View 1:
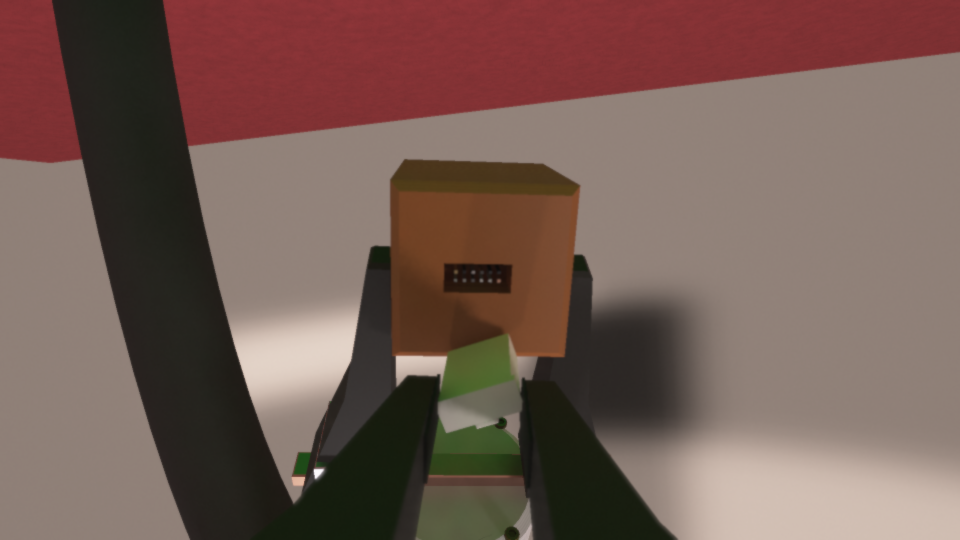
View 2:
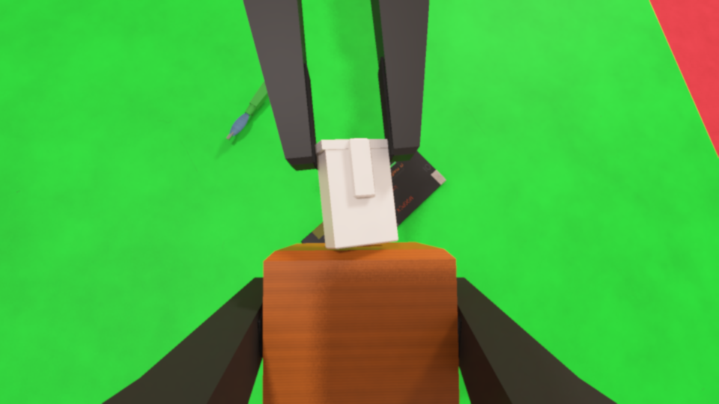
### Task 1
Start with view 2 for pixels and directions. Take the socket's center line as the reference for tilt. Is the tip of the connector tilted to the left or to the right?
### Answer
The tip is tilted to the right.

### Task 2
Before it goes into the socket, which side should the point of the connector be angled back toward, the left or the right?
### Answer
It should be angled back toward the left.

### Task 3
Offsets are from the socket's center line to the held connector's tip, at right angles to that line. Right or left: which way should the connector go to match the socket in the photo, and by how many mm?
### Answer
Left, 2.1 mm

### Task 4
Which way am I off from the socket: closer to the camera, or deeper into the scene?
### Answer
Closer to the camera.

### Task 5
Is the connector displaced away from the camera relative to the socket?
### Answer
No
